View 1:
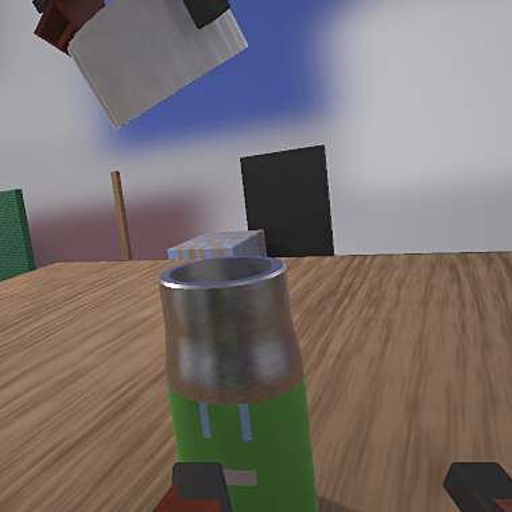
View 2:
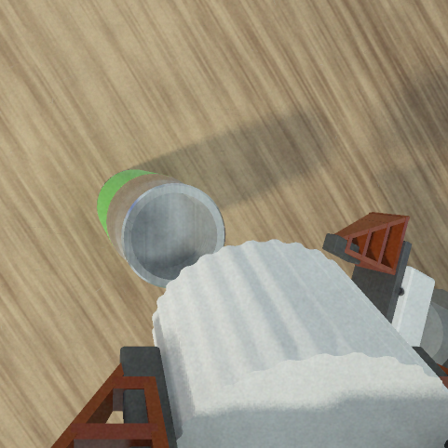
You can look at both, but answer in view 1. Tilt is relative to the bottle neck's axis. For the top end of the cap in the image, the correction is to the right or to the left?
right

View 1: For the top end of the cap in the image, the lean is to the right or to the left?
left

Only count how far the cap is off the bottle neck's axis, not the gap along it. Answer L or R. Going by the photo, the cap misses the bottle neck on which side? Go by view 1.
L

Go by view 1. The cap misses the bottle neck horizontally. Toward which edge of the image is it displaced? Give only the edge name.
left

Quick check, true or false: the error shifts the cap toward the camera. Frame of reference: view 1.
True

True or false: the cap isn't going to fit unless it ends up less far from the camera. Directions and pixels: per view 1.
False

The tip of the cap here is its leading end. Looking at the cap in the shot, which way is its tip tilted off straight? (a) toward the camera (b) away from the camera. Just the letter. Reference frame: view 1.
b

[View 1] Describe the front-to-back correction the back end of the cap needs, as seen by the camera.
Leaning away from the camera

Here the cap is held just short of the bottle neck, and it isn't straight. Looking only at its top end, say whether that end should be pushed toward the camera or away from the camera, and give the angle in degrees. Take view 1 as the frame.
Away from the camera, 9.0°
